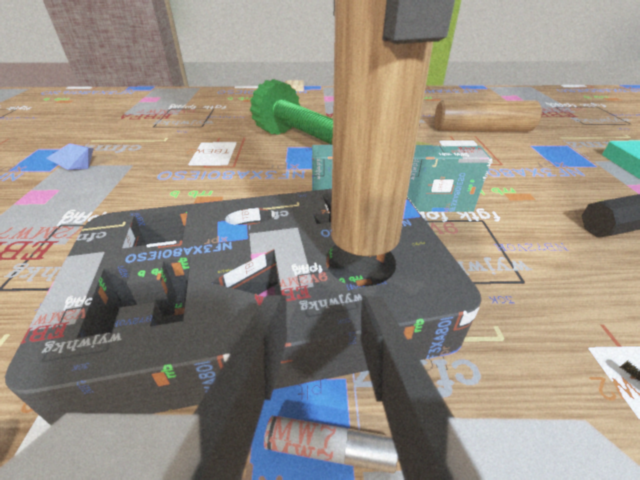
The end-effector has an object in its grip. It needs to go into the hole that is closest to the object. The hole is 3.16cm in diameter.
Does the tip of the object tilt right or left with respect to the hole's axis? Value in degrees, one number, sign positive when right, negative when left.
+1

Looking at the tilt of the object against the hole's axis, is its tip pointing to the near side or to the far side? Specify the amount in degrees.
near side, 1°

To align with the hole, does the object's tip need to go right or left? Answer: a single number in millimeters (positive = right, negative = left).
-1

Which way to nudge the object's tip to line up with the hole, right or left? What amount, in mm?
left, 1 mm
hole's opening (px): [360, 260]
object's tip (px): [364, 237]
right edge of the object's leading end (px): [394, 240]
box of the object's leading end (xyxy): [336, 221, 394, 256]
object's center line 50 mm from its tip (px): [375, 120]
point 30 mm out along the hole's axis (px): [366, 204]
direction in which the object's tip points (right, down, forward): [0.01, 0.79, 0.61]
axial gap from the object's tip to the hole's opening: 13 mm
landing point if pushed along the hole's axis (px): [362, 259]
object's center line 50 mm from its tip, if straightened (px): [377, 121]
